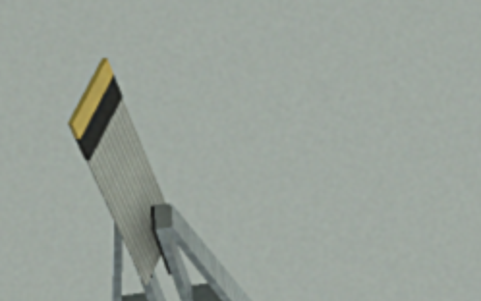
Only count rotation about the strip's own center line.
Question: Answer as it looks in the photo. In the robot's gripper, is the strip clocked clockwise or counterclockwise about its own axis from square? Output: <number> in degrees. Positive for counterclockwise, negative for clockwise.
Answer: -26
